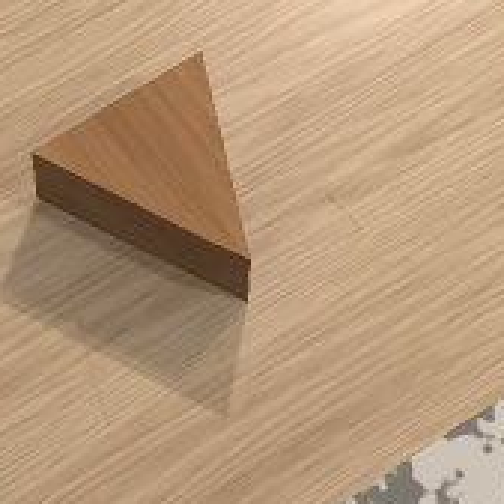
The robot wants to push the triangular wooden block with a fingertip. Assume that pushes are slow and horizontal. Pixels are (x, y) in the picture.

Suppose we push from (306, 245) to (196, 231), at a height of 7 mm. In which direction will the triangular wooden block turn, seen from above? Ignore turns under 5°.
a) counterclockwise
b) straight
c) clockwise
c
